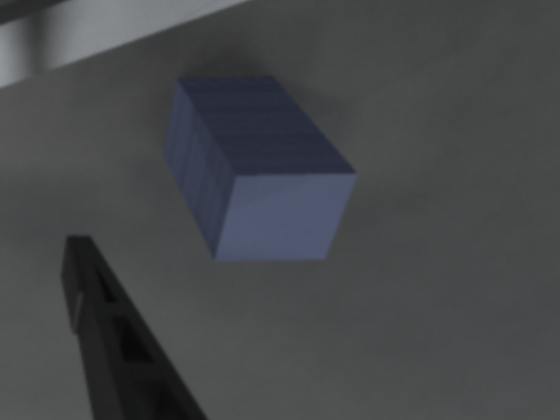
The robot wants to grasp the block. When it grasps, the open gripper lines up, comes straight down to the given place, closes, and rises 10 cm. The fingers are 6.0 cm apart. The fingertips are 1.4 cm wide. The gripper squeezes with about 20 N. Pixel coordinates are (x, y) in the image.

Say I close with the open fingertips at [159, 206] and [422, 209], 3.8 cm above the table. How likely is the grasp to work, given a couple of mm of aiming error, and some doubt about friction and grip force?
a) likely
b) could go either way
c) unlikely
b
